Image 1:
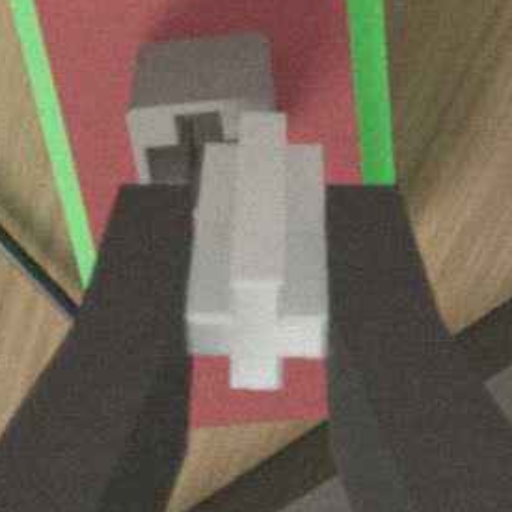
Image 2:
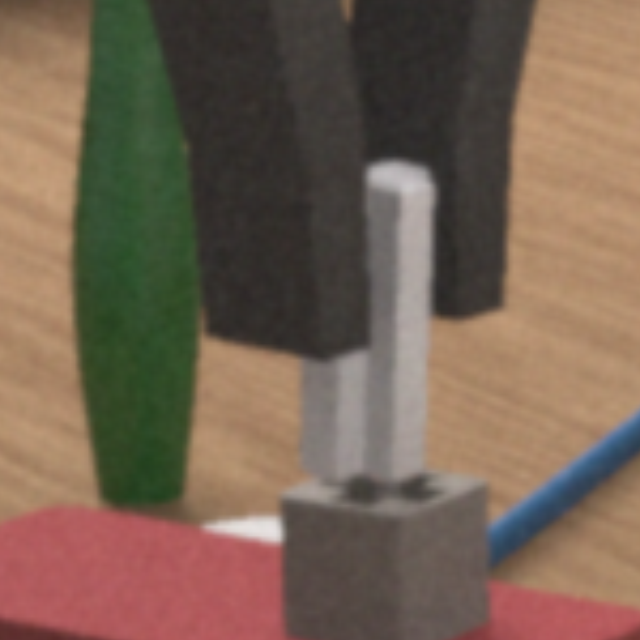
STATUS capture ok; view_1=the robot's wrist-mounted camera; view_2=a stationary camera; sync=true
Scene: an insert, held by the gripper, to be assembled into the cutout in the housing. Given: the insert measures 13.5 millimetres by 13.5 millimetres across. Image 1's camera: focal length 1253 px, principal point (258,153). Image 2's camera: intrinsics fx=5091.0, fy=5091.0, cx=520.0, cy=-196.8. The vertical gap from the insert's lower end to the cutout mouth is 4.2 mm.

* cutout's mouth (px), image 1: (205,161)
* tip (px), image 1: (263,159)
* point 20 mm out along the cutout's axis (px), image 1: (199,266)
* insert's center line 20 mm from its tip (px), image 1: (259,262)
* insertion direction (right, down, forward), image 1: [0.00, -0.57, 0.82]
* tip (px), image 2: (361,468)
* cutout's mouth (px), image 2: (384,487)
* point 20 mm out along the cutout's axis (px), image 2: (380,307)
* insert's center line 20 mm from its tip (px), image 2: (366,286)
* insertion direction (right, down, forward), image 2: [0.02, 0.99, 0.14]
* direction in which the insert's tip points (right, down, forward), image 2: [-0.03, 0.99, 0.15]
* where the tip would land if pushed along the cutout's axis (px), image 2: (362,506)
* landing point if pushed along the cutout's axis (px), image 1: (263,139)
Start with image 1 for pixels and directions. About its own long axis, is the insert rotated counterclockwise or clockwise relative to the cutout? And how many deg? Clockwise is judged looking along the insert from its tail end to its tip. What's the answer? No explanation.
7 degrees clockwise
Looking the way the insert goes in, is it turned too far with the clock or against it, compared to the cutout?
With it
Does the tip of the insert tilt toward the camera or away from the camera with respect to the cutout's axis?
away
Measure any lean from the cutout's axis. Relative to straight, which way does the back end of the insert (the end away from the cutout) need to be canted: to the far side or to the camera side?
Far side
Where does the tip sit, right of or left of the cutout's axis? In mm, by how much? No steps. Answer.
6.9 mm right
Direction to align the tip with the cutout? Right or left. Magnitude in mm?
6.9 mm left
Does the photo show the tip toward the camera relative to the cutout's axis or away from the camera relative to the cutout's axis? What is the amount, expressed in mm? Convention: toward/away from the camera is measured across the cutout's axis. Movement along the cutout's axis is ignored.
3.4 mm toward
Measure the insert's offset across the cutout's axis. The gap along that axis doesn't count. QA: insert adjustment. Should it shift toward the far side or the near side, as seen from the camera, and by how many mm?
Far side, 3.4 mm
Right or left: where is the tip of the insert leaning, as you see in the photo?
right
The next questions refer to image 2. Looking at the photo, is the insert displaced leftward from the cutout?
Yes
